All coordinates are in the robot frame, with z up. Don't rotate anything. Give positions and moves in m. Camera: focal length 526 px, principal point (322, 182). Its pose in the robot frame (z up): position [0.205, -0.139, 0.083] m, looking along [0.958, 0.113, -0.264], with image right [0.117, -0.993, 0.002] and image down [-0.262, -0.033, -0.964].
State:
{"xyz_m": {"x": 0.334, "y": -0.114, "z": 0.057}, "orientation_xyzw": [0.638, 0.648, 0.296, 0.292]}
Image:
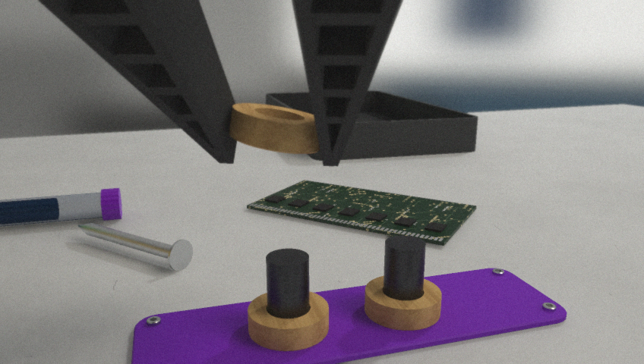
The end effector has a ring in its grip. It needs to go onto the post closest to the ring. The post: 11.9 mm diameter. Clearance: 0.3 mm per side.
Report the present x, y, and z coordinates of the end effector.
{"x": 0.334, "y": -0.114, "z": 0.057}
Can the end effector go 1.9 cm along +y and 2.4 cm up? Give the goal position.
{"x": 0.334, "y": -0.095, "z": 0.081}
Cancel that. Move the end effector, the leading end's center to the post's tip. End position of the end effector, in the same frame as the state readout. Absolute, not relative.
{"x": 0.340, "y": -0.115, "z": 0.023}
